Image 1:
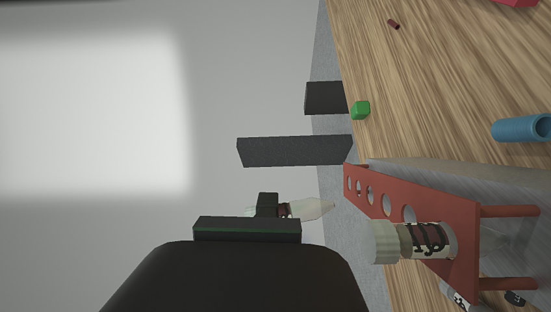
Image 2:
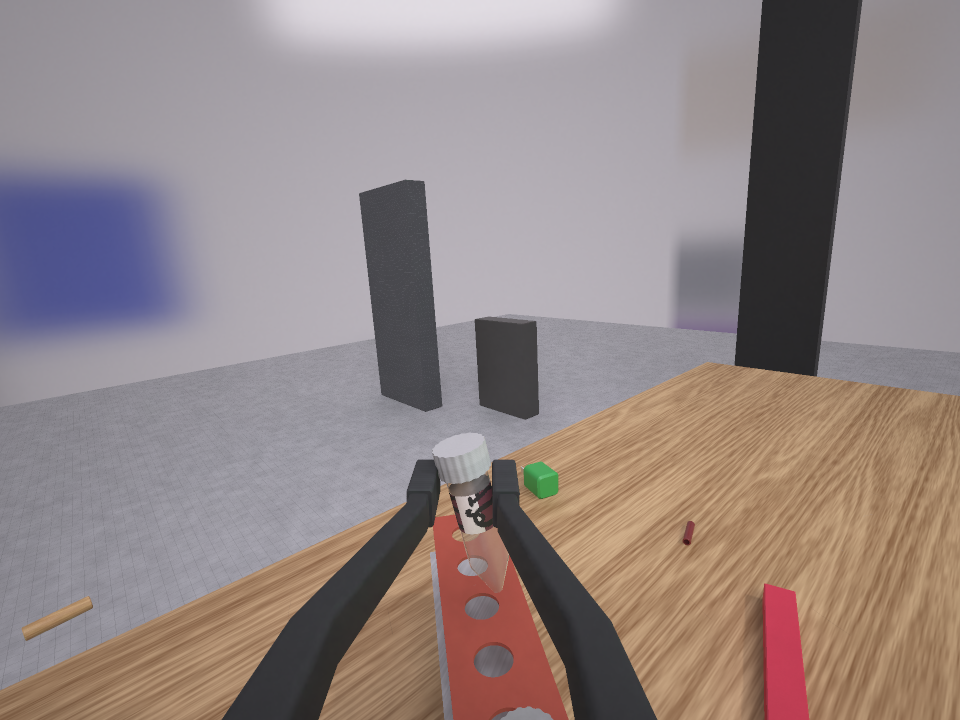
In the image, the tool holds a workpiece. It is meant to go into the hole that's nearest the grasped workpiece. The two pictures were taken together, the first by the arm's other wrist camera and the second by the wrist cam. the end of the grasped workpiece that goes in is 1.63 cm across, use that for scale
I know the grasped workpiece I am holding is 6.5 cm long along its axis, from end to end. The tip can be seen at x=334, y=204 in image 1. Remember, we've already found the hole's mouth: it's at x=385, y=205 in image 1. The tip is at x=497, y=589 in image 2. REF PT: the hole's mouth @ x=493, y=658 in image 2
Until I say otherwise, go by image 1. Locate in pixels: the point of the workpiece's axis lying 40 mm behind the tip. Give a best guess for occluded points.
x=280, y=214
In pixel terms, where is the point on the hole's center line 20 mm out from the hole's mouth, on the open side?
x=358, y=205
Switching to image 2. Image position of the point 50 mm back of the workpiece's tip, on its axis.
x=467, y=479
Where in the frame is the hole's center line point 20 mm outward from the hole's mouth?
x=491, y=620
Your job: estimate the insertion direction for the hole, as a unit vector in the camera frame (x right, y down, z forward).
[0.06, 0.97, 0.23]
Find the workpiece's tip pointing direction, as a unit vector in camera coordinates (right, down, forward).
[0.24, 0.95, 0.22]
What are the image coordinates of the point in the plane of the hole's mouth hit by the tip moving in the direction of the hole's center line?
x=502, y=667
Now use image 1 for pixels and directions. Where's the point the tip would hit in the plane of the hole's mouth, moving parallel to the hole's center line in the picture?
x=388, y=203
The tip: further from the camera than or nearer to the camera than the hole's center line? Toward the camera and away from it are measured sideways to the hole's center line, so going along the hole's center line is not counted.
nearer
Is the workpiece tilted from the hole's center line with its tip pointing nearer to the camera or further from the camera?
nearer
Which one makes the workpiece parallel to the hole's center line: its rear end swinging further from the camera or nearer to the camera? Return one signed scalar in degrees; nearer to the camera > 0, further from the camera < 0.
5
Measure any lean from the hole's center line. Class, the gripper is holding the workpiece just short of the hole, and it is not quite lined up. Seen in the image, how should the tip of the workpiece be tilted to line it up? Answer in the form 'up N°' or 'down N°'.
down 9°
